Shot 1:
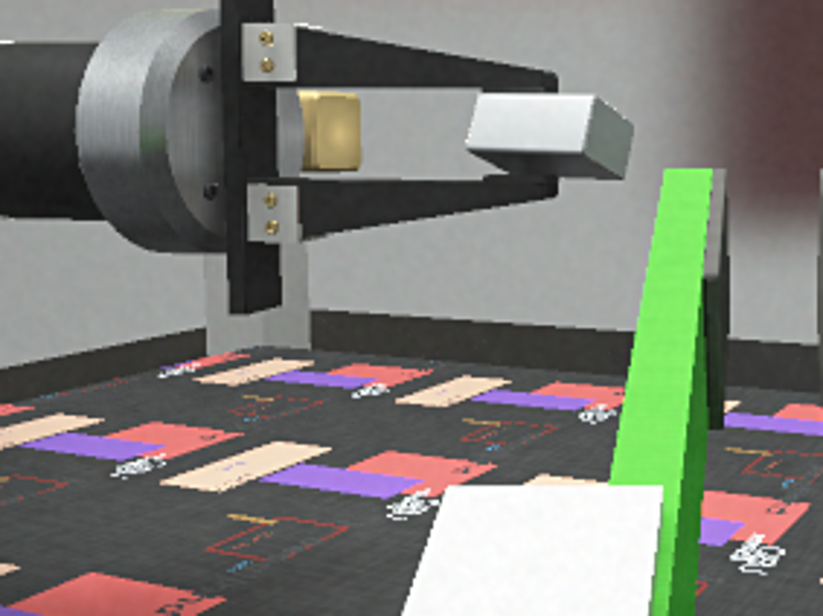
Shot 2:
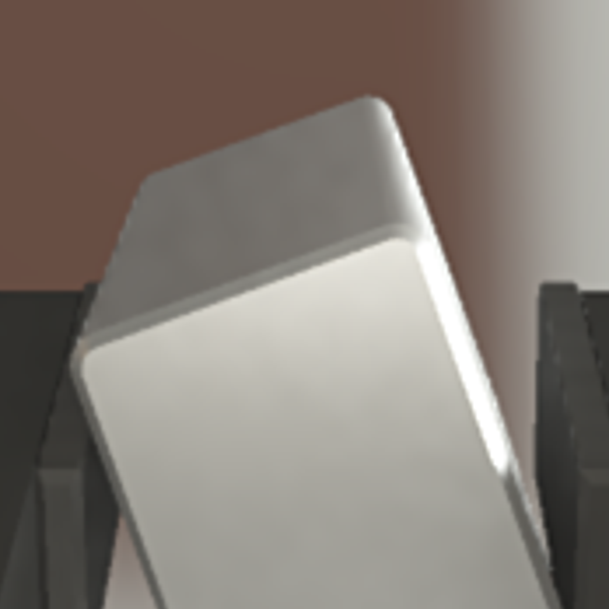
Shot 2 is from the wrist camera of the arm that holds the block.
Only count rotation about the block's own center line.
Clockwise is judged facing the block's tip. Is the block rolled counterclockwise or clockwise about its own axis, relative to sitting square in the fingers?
Clockwise

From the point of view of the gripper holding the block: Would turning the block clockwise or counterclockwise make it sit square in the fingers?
Clockwise
